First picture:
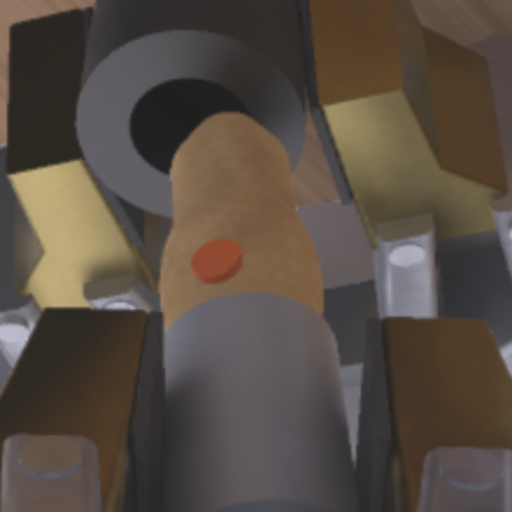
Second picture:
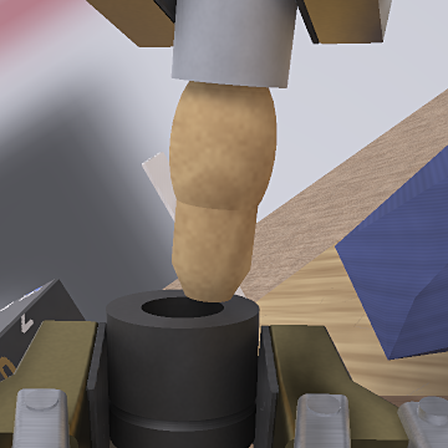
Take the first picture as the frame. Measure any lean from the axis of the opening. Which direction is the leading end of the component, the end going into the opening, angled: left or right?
left

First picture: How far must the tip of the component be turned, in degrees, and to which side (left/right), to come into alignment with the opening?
5.3 degrees, right

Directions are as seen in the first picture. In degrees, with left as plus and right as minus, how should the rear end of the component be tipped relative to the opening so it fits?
+5.3°

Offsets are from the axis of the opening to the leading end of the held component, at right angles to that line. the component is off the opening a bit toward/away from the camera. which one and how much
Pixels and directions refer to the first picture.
toward, 0.7 mm

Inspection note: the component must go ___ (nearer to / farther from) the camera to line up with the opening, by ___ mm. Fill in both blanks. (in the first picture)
Farther from, 0.7 mm

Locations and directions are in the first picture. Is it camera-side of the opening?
Yes.

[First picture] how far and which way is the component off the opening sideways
4.2 mm right

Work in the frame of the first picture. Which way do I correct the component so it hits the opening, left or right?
left

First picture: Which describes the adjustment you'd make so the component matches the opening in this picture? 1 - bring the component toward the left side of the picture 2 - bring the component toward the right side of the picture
1
